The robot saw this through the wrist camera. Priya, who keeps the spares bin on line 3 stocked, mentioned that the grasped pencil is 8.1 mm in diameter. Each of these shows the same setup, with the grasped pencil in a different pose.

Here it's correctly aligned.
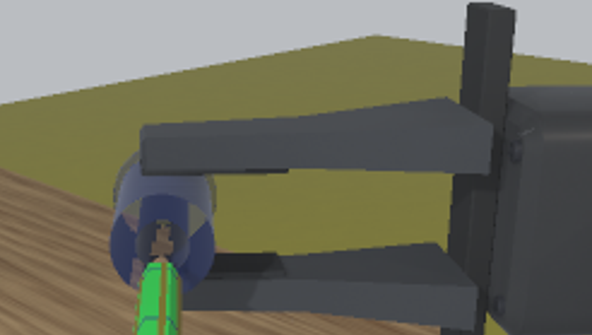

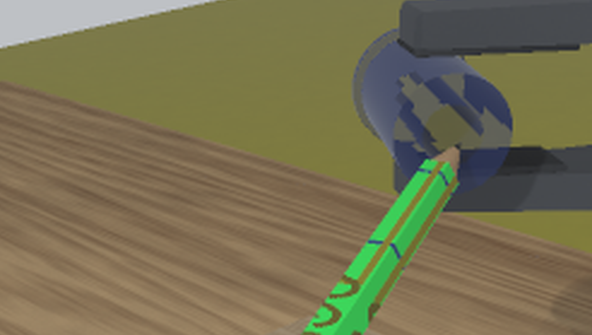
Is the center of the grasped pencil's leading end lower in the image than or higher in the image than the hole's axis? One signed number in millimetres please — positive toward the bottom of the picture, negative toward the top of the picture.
+1.7
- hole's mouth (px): x=452, y=135

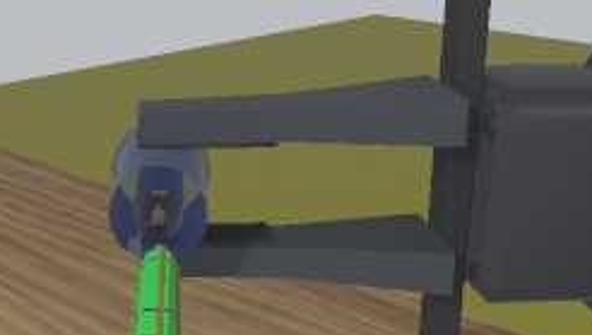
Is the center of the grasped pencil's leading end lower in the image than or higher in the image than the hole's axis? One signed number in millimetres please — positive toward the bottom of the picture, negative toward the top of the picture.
-1.1
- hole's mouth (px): x=158, y=215

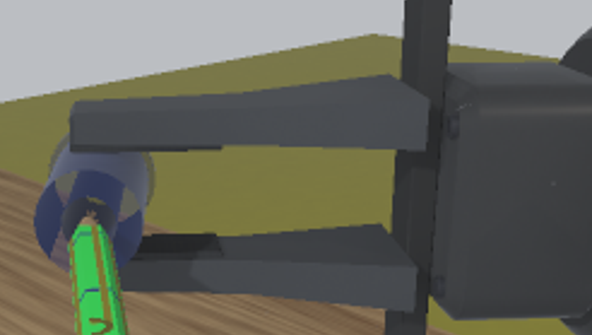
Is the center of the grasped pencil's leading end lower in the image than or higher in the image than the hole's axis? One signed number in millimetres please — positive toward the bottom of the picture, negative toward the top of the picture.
-2.8
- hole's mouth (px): x=88, y=224

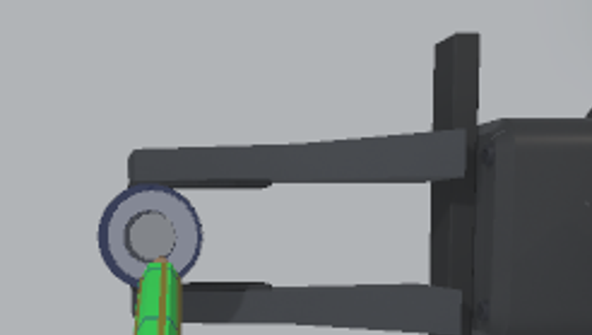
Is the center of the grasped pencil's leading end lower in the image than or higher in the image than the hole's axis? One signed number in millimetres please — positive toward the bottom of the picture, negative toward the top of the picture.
+3.9
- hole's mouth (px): x=149, y=237

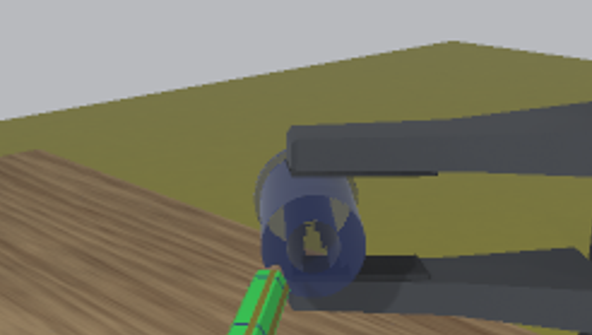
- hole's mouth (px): x=313, y=247

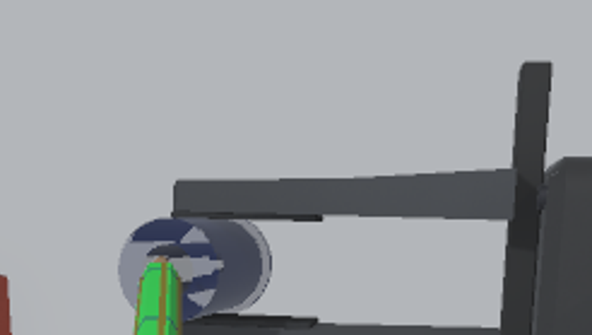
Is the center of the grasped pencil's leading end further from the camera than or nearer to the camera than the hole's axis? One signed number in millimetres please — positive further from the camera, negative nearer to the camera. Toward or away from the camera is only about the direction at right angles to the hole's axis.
-1.7
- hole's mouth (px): x=167, y=271

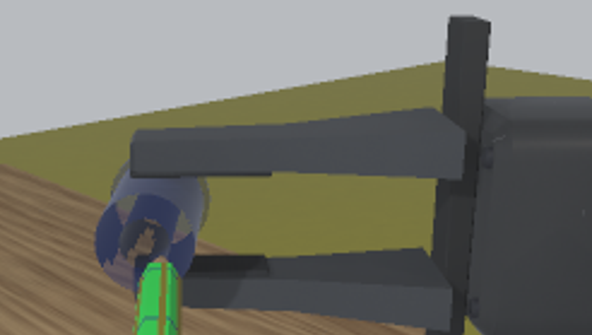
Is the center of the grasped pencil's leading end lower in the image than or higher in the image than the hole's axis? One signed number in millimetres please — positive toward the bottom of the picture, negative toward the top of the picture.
-2.4
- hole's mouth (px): x=144, y=244
